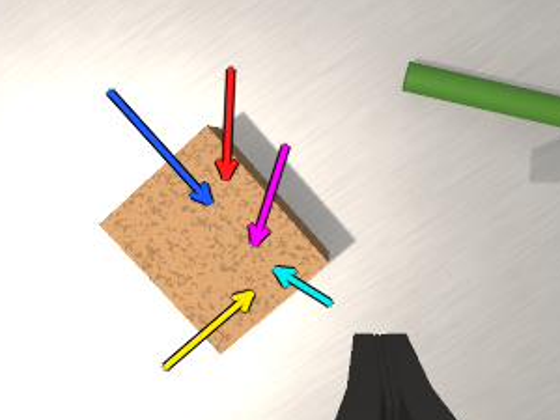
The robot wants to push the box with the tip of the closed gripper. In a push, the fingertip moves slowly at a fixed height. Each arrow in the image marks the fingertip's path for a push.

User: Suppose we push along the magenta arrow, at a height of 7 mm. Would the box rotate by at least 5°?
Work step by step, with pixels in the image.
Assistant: The push goes from [285, 147] to [254, 242].
In the image, it goes mostly down.
The center of mass is at [220, 239]. Projected to the push's height, it's at [223, 236].
The push's line passes right of the center of mass.
Pushing down, right of the center of mass, turns it clockwise.
Answer: Yes.
